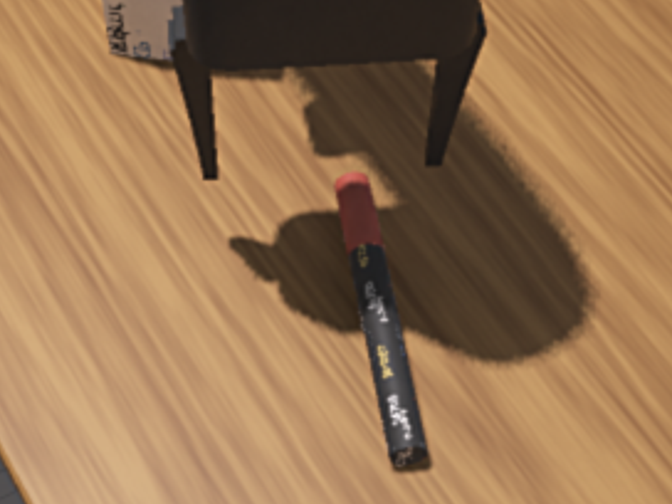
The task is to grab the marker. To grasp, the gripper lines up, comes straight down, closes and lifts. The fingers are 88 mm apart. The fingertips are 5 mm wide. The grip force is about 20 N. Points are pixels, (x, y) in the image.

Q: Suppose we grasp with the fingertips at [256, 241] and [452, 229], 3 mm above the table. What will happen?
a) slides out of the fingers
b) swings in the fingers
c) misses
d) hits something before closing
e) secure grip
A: e
